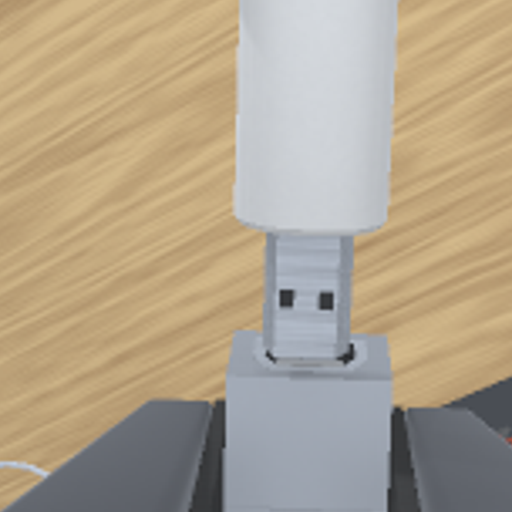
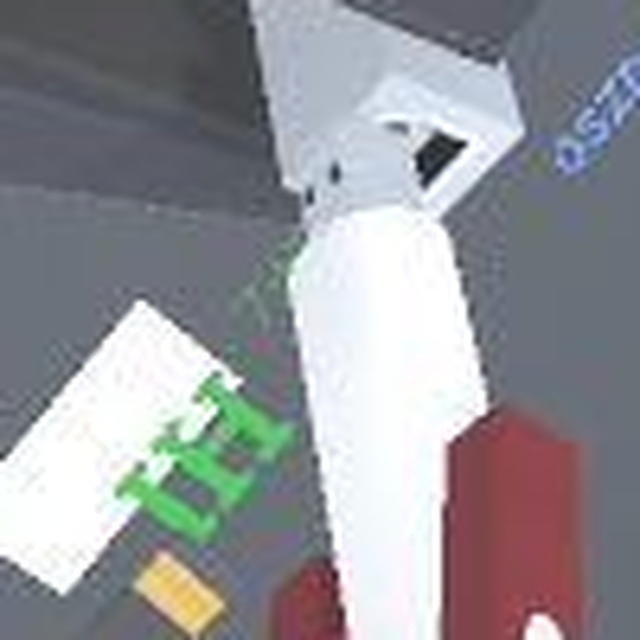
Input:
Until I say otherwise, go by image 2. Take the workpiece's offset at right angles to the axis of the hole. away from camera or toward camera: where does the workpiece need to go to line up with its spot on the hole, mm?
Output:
away from camera, 5 mm
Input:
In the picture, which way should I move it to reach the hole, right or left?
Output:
right
